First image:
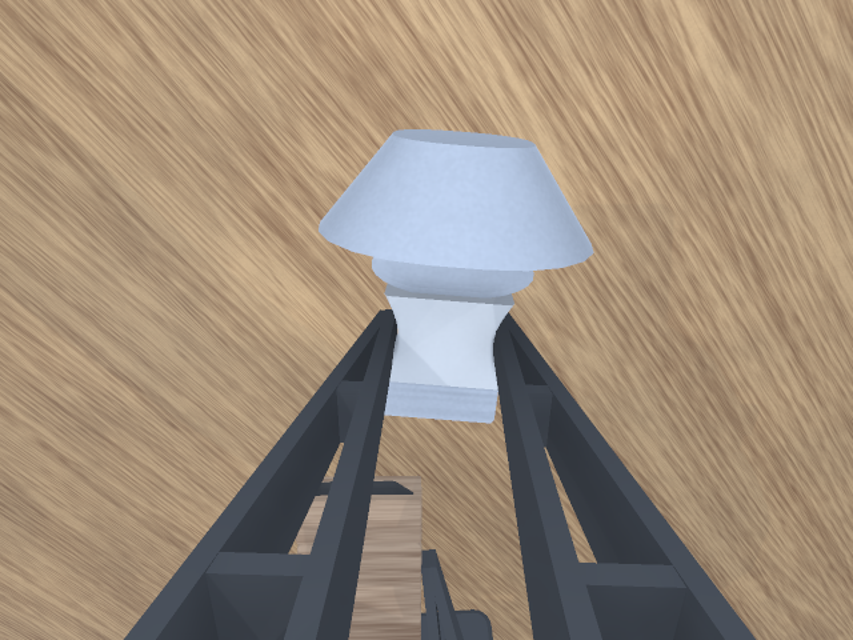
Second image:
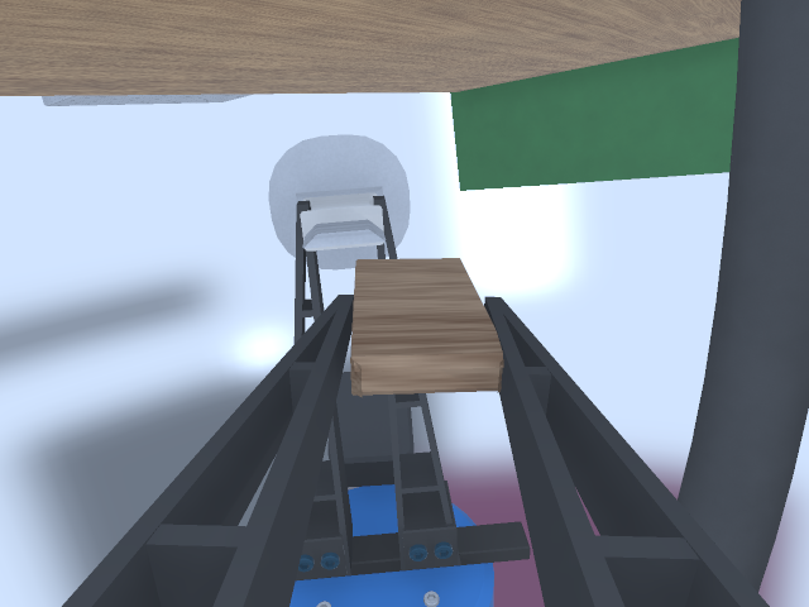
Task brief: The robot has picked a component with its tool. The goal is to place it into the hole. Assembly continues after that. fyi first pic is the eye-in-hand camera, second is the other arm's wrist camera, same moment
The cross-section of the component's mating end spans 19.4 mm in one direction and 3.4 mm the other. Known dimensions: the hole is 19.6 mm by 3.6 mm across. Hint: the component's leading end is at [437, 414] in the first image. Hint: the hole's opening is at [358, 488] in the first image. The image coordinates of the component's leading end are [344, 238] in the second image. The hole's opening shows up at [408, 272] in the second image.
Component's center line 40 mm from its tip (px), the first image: [459, 182]
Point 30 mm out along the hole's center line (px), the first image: [350, 333]
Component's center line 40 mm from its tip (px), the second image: [340, 200]
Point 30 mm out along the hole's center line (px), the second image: [400, 233]
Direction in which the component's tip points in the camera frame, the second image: [0.13, 0.40, -0.91]
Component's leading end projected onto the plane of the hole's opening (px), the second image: [341, 255]
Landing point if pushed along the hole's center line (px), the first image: [436, 472]
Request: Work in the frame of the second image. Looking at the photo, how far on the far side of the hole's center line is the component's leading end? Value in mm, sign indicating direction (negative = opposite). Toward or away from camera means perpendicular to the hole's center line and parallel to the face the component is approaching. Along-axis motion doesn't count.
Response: -4.5
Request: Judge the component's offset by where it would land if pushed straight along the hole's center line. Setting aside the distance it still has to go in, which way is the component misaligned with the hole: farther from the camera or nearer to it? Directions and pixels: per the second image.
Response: Nearer
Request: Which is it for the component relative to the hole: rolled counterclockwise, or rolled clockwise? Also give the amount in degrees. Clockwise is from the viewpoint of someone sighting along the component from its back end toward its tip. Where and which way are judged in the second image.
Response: Clockwise, 3.3 degrees
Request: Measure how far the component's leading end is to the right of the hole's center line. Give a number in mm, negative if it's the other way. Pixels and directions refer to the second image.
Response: -13.9
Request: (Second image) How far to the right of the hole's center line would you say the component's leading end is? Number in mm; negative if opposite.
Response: -13.9
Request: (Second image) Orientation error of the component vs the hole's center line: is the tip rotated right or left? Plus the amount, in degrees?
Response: Right, 3.7 degrees
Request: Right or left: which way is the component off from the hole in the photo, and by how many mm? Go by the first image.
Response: Right, 14.1 mm
